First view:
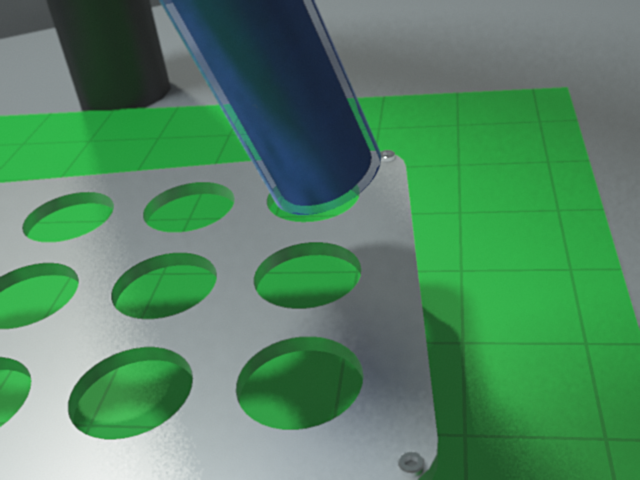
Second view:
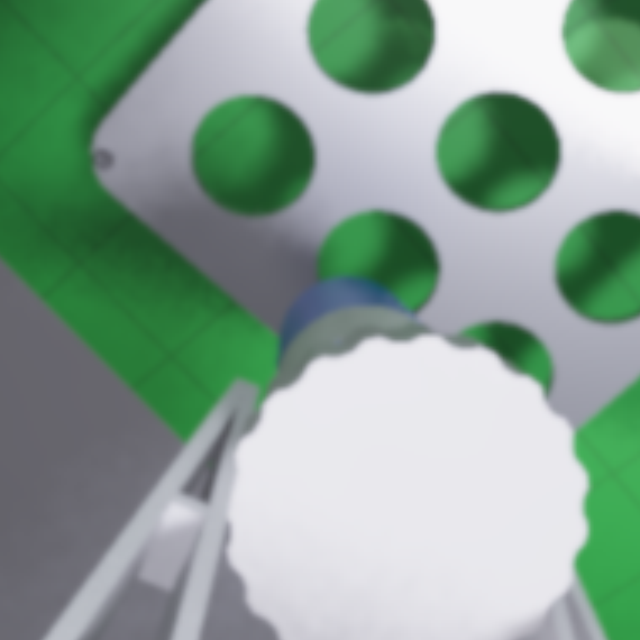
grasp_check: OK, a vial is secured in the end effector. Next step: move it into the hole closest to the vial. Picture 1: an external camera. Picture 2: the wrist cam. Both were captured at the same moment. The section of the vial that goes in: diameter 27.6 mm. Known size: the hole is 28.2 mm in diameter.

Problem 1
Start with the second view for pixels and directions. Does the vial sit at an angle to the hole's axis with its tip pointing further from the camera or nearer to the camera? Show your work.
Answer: Tip at [346, 343]
50 mm back along its center line: [360, 384]
If it were straight, that would be at [331, 464]
The difference has a component of 77.0 px nearer to the camera
At about 5.45 px/mm, that's 77.0 / 5.45 = 14.1 mm
Its rear end leans asin(14.1 / 50) = 16° that way, so its tip points further from the camera
=> Further

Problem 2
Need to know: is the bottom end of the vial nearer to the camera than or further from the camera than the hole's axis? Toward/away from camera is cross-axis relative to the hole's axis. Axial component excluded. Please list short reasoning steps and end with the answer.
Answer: The second view: tip at [346, 343], hole at [378, 268]
The first view: tip at [327, 177], hole at [307, 273]
Let g be the gap along the axis, d the offset away from the second view's camera, and s the offset to the right in the second view
s ≈ -5.4 mm
In the second view it looks 15.6 mm out along the axis: 0.34 g + 0.94 d + 0.03 s = 15.6
In the first view it looks 21.8 mm out along the axis: 0.8 g + 0.3 d + 0.52 s = 21.8
Solving: g = 28.3 mm, d = 6.5 mm
=> Further

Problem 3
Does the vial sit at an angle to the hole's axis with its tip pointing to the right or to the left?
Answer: Left
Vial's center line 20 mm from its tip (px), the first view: [294, 110]
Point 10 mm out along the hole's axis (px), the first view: [302, 242]
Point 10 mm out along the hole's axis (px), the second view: [377, 284]
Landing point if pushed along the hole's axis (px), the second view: [352, 293]
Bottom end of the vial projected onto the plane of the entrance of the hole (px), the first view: [340, 271]
